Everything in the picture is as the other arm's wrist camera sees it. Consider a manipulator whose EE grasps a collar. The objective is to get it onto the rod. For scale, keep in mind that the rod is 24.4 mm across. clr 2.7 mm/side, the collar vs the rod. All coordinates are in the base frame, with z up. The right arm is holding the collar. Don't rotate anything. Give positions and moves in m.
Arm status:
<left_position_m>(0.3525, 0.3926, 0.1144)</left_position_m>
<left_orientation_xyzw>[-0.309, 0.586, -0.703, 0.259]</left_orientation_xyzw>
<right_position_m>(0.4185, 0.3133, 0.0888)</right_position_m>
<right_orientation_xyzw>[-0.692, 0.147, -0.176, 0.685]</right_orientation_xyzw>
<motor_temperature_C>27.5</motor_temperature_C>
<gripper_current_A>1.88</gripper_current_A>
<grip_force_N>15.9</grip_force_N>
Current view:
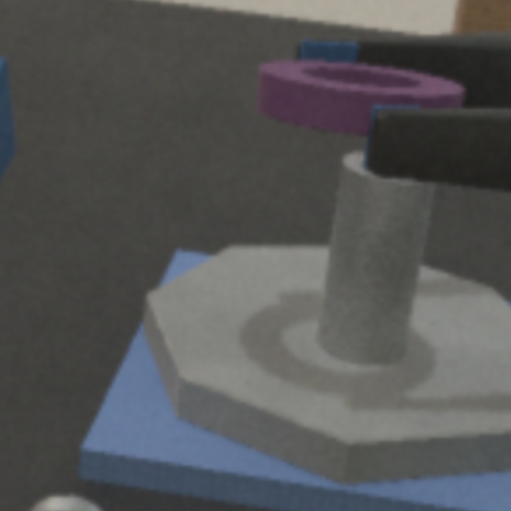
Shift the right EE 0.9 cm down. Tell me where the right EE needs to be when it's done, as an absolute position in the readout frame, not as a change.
(0.4185, 0.3133, 0.0798)
